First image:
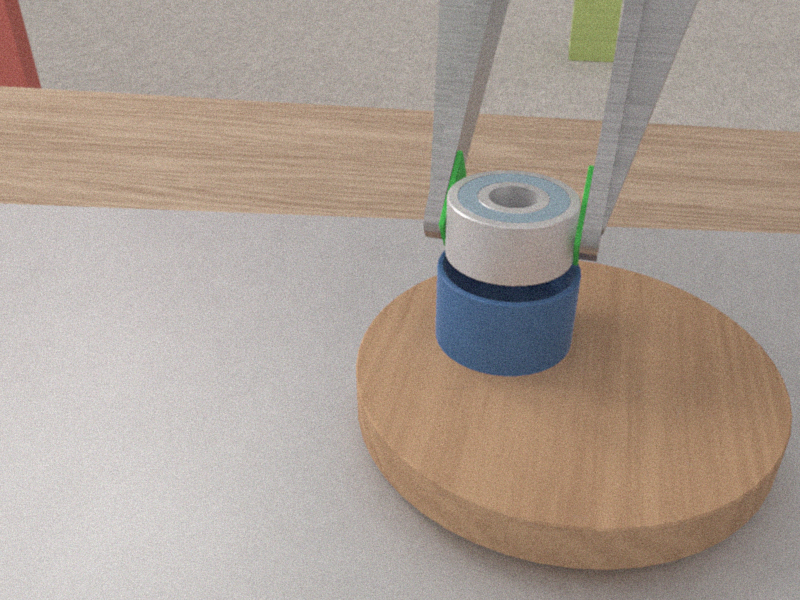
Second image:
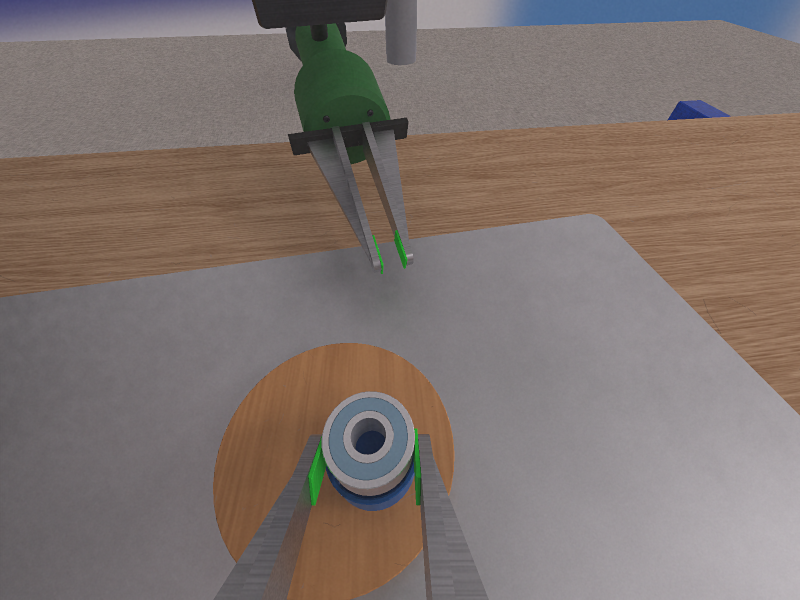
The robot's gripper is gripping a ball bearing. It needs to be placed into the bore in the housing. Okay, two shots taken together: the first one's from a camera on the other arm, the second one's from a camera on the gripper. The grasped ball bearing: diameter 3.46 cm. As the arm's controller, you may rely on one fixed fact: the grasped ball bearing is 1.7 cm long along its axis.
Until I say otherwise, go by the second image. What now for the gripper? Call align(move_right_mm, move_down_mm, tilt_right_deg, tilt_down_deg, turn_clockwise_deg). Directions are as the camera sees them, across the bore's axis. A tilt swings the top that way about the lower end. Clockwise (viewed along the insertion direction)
align(-0.3, 0.0, 0, 0, 0)

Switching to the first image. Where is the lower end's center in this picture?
(508, 252)

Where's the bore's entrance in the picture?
(508, 265)

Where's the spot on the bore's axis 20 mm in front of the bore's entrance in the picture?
(514, 200)

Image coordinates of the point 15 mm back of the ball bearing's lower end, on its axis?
(513, 202)

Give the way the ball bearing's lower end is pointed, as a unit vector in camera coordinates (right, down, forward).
[0.01, 0.83, 0.56]

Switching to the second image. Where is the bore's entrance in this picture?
(371, 449)

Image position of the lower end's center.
(371, 447)

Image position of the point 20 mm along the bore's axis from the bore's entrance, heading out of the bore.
(367, 436)

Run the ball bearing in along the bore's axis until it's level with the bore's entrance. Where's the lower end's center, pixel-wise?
(372, 449)

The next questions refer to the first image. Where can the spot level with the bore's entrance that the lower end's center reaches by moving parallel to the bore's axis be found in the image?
(507, 265)

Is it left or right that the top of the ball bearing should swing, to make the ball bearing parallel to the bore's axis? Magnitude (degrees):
0 degrees
